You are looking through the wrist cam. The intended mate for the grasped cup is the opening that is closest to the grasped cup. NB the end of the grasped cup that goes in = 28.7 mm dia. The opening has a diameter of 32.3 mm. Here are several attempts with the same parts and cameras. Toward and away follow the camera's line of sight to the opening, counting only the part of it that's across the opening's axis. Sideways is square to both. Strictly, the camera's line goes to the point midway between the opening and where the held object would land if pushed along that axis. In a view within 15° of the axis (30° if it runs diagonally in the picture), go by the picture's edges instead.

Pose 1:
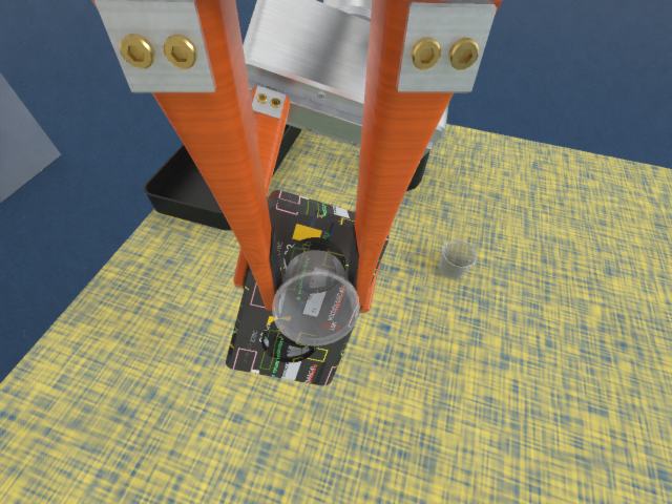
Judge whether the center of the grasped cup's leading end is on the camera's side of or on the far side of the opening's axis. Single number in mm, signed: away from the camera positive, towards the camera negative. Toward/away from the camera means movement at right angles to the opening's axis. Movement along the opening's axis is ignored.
-1.2
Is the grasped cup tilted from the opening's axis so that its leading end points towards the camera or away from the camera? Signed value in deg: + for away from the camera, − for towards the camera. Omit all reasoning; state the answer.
0.0
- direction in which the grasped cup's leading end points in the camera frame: [-0.09, -0.40, 0.91]

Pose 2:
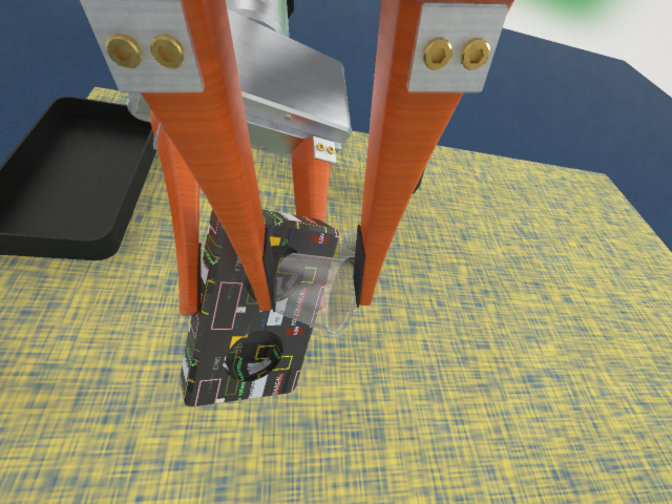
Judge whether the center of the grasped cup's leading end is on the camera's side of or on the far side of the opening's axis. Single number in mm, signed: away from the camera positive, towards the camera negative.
-3.7
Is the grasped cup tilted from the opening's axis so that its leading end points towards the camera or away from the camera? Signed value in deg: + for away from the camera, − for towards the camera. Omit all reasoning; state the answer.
-20.1
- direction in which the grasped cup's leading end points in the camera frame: [-0.91, -0.17, 0.39]

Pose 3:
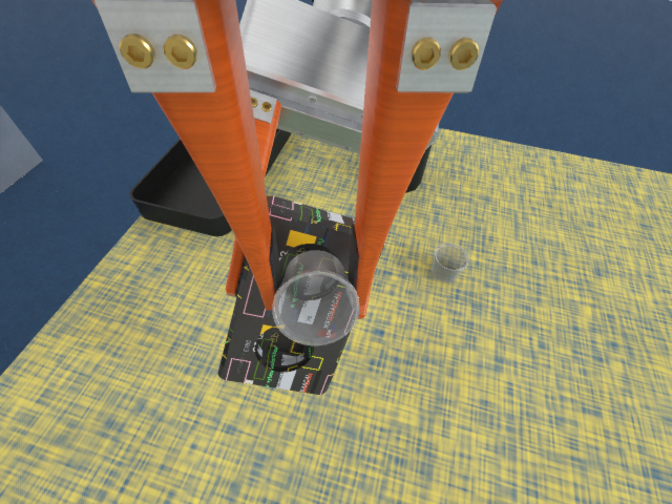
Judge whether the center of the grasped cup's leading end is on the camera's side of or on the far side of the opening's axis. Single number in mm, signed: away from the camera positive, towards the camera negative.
-2.4
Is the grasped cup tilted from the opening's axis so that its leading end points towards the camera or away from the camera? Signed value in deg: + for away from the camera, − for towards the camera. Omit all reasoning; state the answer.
-0.5
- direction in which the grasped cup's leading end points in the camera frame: [-0.09, -0.40, 0.91]

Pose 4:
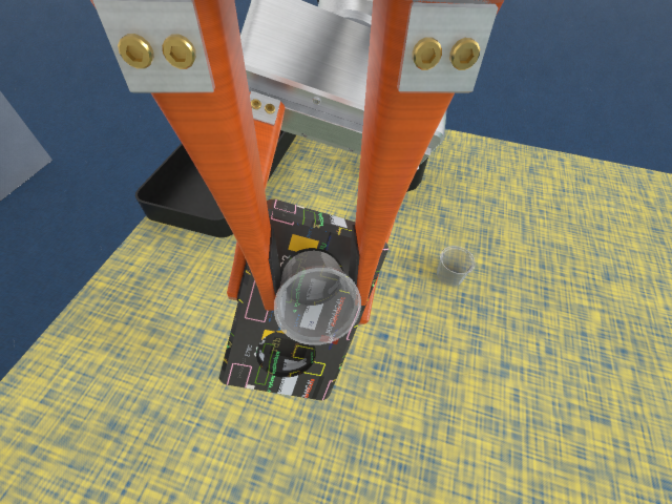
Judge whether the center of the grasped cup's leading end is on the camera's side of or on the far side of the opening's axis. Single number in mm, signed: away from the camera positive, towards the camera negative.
-2.9
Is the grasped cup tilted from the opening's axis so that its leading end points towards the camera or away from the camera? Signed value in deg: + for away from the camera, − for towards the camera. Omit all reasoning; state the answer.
2.6
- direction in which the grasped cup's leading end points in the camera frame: [-0.18, -0.35, 0.92]

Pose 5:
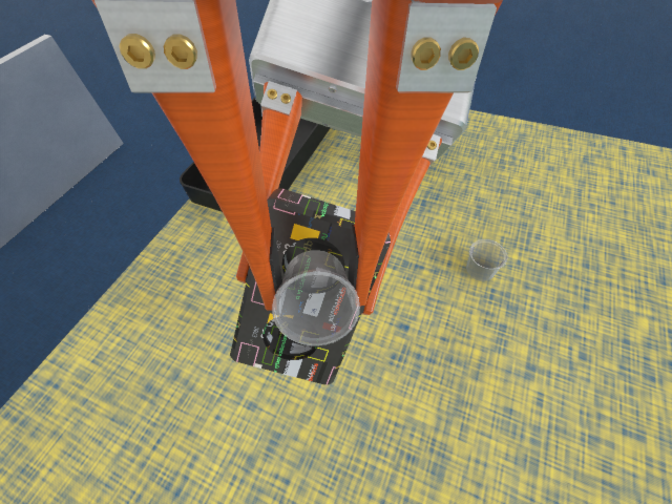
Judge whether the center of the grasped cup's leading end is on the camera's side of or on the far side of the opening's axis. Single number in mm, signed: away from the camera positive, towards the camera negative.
-1.3
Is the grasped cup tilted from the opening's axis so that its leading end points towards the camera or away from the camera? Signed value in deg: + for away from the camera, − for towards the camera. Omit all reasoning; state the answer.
3.4
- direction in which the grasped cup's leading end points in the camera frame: [-0.09, -0.40, 0.91]

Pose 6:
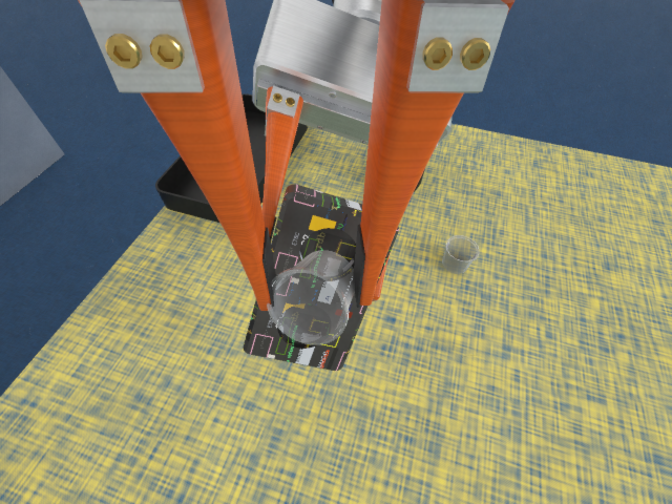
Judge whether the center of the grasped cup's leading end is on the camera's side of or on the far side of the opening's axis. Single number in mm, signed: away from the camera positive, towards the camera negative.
-1.1
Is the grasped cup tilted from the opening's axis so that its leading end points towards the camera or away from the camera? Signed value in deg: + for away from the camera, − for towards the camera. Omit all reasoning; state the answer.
2.9
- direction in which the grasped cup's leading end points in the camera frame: [0.27, -0.38, 0.89]
